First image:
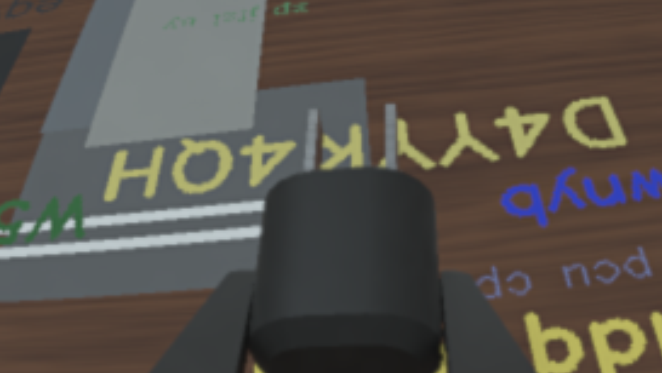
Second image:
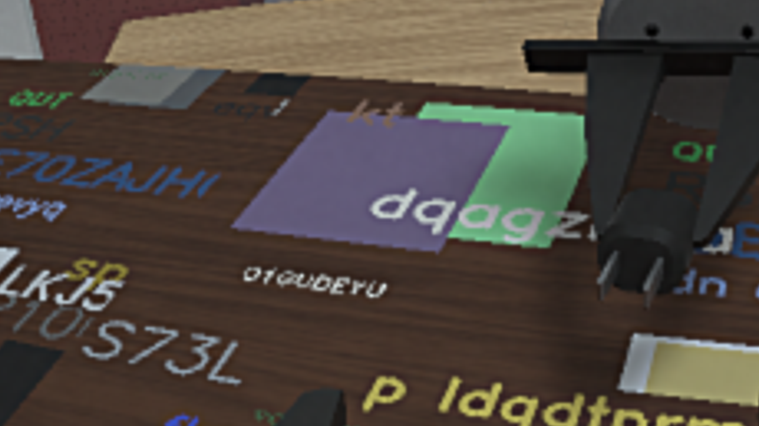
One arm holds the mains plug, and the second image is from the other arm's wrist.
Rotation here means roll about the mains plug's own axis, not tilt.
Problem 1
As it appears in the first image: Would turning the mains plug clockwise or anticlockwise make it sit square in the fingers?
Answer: Clockwise

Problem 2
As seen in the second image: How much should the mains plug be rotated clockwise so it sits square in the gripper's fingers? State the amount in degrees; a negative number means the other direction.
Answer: -5

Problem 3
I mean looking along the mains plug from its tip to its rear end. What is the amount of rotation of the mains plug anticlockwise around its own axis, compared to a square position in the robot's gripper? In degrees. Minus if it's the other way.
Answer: -5
